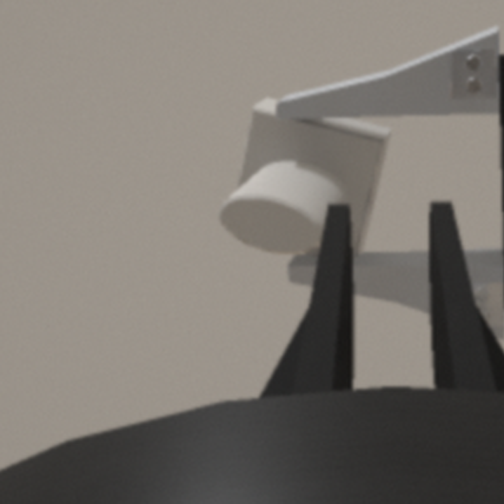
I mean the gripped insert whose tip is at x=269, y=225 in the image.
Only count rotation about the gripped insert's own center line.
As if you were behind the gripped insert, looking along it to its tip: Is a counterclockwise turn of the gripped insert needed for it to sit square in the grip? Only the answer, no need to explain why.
No

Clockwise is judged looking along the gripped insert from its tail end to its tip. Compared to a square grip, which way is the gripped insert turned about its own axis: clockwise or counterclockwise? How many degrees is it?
Counterclockwise, 16°
